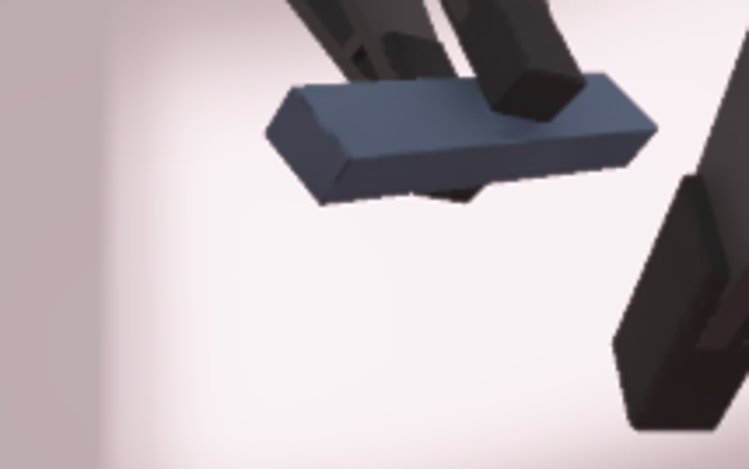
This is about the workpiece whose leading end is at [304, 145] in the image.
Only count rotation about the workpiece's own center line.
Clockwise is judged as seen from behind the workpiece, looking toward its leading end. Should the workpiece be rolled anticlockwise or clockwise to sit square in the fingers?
Anticlockwise
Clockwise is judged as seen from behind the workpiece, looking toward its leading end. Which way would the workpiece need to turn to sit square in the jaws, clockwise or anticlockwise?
Anticlockwise
